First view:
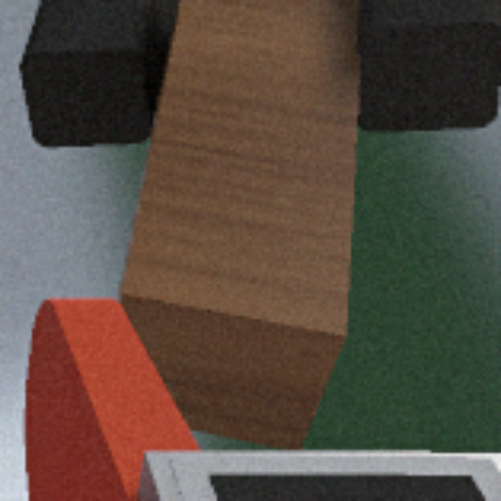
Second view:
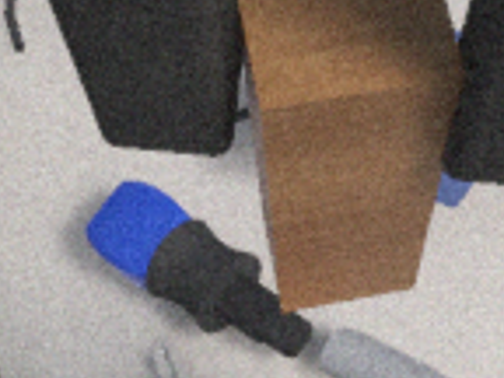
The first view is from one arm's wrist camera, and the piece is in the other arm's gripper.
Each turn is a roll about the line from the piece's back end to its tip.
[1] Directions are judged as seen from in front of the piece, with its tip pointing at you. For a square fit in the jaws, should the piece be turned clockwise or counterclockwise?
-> Counterclockwise
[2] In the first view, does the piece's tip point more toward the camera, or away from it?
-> Toward
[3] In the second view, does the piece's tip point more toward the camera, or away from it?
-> Away
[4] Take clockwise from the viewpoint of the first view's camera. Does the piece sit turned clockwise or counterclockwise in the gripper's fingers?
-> Clockwise
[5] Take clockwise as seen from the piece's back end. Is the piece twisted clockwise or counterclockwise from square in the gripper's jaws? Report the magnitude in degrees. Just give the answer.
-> Counterclockwise, 16 degrees
